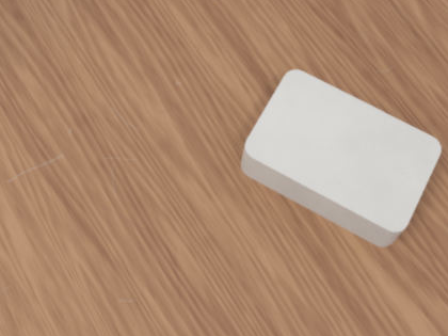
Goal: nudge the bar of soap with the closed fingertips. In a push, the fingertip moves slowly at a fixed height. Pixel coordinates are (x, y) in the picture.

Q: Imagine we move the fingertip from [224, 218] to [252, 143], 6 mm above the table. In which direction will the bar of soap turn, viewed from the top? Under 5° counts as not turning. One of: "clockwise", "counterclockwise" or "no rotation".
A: clockwise
